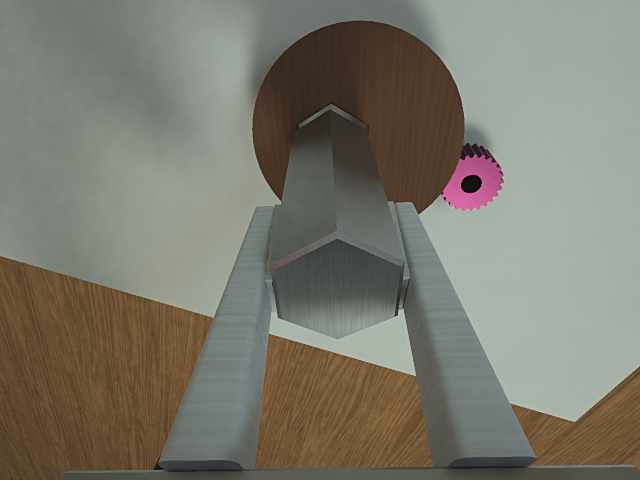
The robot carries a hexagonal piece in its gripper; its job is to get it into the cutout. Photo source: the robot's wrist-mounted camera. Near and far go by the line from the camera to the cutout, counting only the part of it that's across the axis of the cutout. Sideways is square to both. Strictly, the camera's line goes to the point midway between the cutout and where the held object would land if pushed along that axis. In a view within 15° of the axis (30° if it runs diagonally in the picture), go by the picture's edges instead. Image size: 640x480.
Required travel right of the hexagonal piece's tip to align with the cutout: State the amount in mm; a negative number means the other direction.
0.0
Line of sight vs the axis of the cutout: 18°
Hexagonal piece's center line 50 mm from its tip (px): (332,199)
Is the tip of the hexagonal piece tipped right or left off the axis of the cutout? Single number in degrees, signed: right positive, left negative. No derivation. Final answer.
-9
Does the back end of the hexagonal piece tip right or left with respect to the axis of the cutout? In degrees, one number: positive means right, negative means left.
9
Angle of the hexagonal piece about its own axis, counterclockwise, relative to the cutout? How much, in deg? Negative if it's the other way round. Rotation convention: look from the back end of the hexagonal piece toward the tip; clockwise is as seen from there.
-1
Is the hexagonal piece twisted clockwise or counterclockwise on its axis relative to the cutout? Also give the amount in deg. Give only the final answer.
Clockwise, 1°
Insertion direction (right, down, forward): [0.15, -0.53, 0.84]
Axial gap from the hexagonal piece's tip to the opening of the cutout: 6.2 mm
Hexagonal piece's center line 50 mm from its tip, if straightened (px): (313,190)
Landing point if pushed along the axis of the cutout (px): (332,145)
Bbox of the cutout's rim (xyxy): [297, 106, 366, 180]
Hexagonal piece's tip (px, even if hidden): (330,149)
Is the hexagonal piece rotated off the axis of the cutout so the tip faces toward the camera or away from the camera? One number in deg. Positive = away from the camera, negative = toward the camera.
-1
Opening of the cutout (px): (332,145)
